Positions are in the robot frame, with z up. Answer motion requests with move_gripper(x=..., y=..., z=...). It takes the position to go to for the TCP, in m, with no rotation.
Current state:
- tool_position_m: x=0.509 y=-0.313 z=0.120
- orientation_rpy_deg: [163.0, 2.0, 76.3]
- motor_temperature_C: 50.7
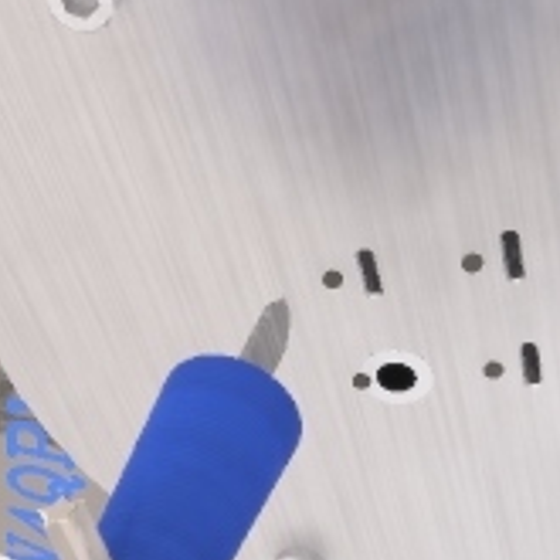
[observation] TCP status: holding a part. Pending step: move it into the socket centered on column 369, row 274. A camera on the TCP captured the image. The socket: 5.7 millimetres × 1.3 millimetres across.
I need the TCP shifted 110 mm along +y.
move_gripper(x=0.509, y=-0.203, z=0.120)
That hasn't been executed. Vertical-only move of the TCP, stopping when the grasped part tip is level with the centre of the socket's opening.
move_gripper(x=0.509, y=-0.313, z=0.109)
